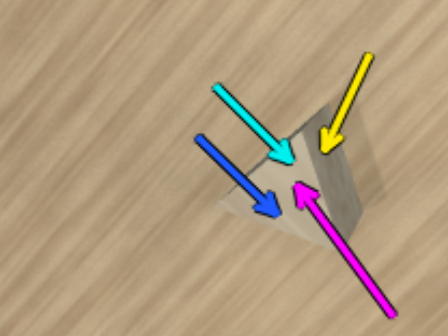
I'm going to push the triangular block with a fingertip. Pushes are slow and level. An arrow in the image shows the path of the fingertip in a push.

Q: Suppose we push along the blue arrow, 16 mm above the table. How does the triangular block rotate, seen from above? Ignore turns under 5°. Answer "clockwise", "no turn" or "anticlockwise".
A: anticlockwise
